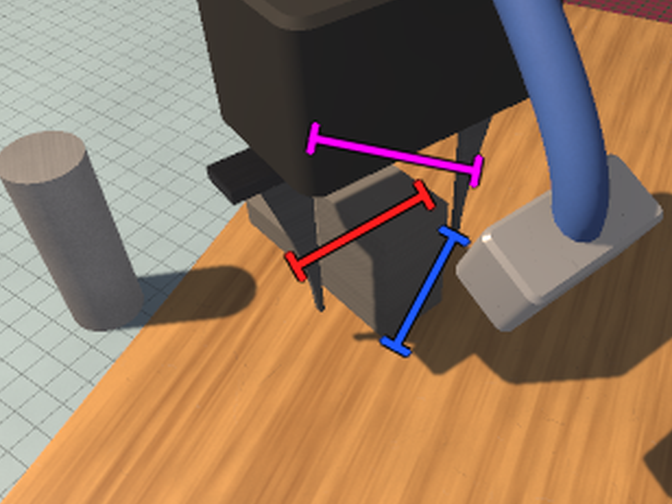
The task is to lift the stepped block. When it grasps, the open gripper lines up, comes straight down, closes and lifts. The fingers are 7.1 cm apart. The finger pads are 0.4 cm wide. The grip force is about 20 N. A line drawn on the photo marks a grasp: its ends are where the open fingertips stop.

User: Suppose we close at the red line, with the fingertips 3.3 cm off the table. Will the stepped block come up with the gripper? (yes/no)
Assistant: yes
